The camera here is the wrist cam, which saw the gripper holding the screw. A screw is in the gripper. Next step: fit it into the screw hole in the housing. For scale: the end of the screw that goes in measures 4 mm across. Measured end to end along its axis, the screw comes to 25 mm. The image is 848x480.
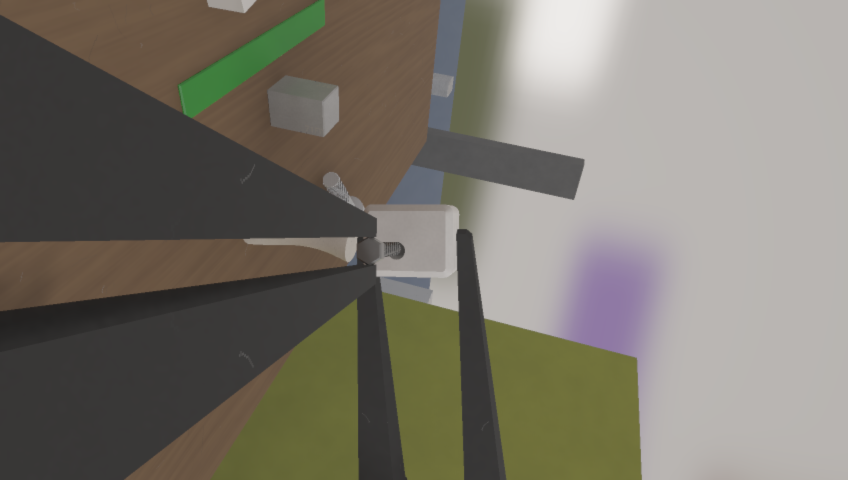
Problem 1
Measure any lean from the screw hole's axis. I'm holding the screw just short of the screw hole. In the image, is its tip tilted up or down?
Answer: Down

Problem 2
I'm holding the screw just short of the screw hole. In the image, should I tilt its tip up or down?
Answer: Up

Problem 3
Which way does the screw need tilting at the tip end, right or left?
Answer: Left

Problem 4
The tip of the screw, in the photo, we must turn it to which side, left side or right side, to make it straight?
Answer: left

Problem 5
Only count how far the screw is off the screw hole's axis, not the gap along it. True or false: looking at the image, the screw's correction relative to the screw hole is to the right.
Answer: False

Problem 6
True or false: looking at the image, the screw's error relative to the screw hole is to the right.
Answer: True

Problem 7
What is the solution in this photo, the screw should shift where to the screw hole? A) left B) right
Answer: A

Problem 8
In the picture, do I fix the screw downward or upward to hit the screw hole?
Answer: Fix it downward in the picture.

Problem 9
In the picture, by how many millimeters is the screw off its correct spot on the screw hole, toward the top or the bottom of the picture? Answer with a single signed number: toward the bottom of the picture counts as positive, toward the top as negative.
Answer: -0.9 mm

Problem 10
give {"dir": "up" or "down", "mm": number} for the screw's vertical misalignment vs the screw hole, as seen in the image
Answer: {"dir": "up", "mm": 0.9}
